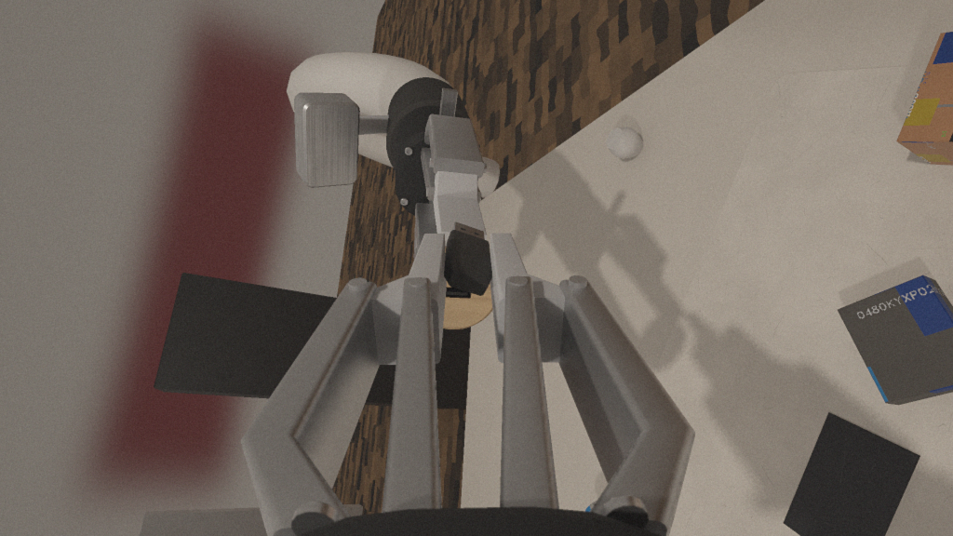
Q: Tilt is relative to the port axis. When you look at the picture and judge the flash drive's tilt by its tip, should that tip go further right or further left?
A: The tip should go further left.

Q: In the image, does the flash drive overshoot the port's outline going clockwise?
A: Yes.

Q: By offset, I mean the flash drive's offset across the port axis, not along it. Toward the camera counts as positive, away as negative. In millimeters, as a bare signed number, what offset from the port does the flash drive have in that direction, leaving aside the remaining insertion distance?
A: 26.8

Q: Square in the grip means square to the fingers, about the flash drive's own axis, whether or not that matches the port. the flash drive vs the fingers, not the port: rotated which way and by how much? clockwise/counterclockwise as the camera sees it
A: clockwise, 20.5°

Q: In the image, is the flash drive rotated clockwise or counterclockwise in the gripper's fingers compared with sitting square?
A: clockwise

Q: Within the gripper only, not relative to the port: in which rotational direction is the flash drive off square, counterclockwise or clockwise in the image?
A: Clockwise

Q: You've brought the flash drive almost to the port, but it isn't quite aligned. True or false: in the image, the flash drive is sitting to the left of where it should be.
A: False

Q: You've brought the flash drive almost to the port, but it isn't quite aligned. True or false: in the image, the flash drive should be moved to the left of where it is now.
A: True

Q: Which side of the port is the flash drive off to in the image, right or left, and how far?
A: Right, 11.8 mm
